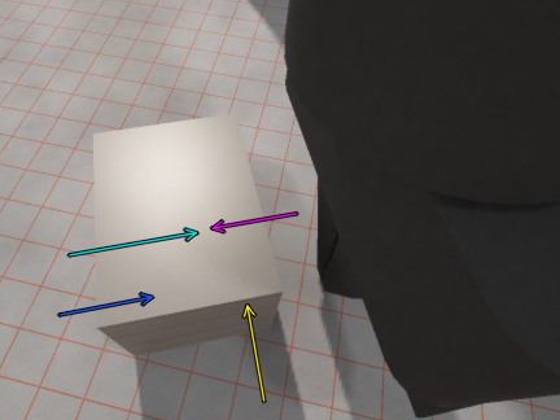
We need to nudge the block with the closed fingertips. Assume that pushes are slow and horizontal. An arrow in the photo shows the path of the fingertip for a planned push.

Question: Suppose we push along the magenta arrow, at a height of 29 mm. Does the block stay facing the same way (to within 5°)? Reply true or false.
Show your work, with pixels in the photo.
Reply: The push goes from (296, 213) to (212, 228).
In the photo, it goes mostly left.
The center of mass is at (185, 235).
The push's line passes through the center of mass.
Pushing left, through the center of mass, slides it with almost no turn.
Answer: true
